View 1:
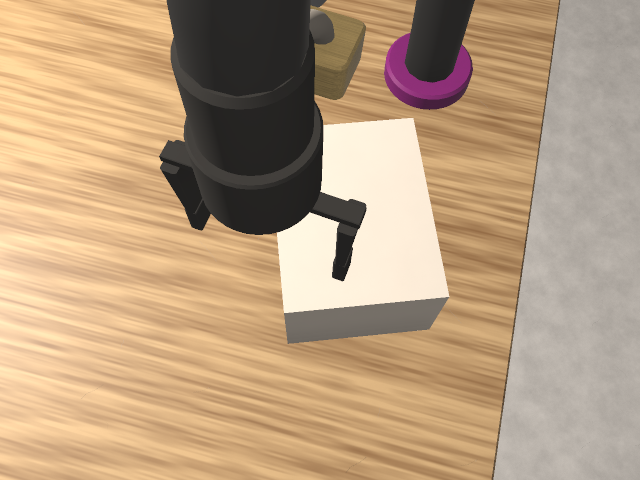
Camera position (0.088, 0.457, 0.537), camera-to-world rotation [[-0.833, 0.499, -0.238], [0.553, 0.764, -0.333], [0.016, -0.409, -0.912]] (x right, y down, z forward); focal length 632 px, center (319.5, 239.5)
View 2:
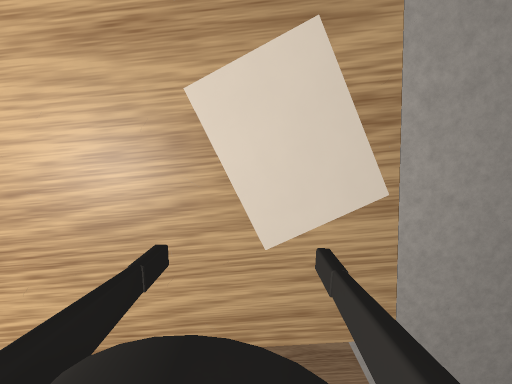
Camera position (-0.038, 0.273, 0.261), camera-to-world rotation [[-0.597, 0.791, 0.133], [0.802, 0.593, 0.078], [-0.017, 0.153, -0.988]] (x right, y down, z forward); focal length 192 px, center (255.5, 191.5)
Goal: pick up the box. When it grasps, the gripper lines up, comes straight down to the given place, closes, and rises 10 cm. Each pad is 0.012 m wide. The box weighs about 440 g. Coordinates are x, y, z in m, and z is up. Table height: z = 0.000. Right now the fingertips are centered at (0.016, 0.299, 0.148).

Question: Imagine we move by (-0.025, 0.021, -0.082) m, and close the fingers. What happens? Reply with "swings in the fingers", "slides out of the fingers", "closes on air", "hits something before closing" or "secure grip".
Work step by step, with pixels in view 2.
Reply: Open fingertips: (234, 211) and (323, 213)
Their height above the table: 0.065 m
Way in: a finger hits the box at (340, 212).
Answer: hits something before closing

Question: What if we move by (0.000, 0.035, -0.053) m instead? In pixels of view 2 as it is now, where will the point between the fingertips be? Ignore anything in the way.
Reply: (278, 250)

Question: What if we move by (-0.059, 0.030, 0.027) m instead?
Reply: (364, 228)

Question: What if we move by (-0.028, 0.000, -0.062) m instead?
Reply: (265, 202)

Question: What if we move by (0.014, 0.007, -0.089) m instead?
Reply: (246, 230)
